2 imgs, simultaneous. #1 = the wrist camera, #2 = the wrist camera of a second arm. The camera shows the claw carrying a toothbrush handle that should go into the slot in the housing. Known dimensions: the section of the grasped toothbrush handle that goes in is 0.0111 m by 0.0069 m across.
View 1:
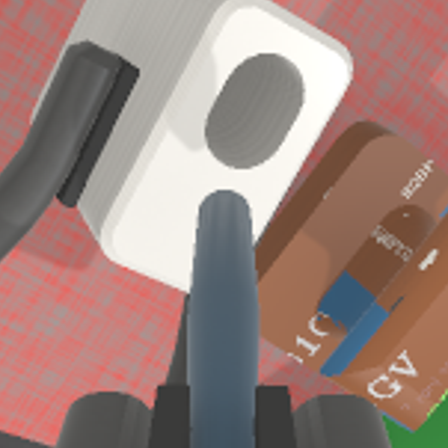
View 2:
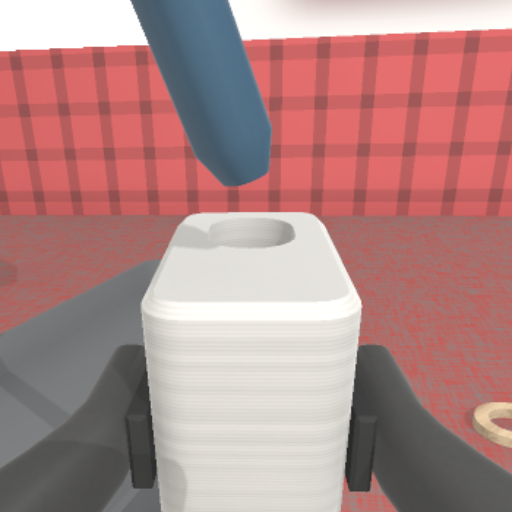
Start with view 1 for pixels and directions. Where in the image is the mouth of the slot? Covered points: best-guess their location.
(255, 112)
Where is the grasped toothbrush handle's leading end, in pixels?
(224, 224)
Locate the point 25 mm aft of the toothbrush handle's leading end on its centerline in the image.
(223, 279)
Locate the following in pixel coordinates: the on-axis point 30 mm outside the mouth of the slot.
(346, 191)
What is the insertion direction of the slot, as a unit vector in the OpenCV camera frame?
[-0.27, -0.52, 0.81]
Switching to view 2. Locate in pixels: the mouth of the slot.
(251, 231)
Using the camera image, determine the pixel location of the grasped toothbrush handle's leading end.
(245, 178)
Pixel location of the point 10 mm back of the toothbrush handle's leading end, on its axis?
(209, 83)
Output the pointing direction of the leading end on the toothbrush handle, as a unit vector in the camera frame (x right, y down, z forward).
[0.38, 0.82, 0.43]
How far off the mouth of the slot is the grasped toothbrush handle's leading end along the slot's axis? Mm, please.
9.5 mm
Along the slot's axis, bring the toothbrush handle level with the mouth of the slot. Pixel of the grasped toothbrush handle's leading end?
(246, 261)
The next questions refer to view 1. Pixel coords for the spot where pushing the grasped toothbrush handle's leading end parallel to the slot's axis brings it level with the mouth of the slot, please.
(202, 198)
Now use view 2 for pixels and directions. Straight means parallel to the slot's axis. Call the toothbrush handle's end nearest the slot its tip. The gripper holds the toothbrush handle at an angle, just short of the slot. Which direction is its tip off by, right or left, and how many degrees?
Right, 21.3 degrees
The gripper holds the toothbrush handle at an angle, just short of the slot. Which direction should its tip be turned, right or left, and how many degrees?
Left, 21.3 degrees
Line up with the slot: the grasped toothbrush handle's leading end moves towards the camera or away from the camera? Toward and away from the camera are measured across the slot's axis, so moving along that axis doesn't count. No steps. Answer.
Away
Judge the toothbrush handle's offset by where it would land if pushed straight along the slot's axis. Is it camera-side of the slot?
Yes.
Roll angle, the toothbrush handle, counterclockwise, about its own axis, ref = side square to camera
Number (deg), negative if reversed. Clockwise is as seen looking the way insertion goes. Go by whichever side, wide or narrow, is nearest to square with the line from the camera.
24.7
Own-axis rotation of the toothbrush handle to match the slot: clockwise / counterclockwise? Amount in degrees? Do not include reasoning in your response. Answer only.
Clockwise, 28.8 deg
